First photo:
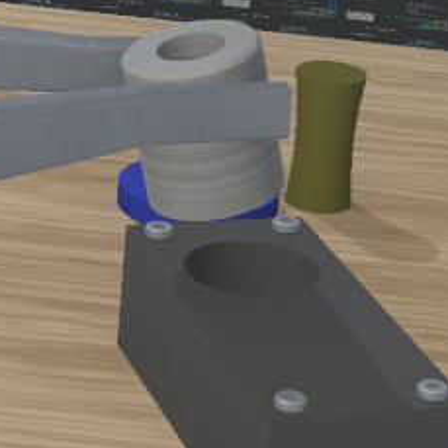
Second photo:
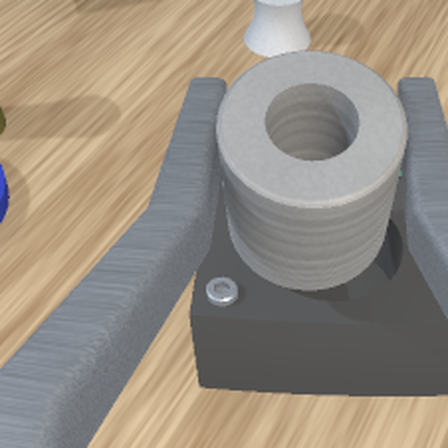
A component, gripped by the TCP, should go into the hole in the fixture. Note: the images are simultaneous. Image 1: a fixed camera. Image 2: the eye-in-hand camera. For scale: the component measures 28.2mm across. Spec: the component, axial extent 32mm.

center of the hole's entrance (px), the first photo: [252, 268]
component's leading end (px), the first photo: [216, 188]
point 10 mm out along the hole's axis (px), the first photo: [257, 223]
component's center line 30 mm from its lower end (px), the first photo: [192, 53]
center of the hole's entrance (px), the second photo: [331, 244]
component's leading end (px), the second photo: [307, 218]
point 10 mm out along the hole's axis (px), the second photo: [334, 211]
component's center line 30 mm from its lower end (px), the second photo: [312, 126]
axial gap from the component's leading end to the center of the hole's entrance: 15.9 mm
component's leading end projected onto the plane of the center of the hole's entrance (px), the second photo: [304, 272]
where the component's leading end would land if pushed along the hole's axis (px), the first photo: [210, 260]
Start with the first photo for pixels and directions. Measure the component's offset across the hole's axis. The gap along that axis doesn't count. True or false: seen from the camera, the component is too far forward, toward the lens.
False
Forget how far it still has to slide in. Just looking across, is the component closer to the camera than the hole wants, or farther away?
farther away
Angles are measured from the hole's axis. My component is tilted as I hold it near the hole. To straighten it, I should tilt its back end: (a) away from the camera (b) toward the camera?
a
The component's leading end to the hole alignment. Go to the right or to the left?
right
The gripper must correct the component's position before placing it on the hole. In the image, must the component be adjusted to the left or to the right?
To the right
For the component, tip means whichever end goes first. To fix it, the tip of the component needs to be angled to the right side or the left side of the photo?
It needs to be angled to the left side.
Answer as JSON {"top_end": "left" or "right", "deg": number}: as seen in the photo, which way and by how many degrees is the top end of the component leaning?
{"top_end": "left", "deg": 14}
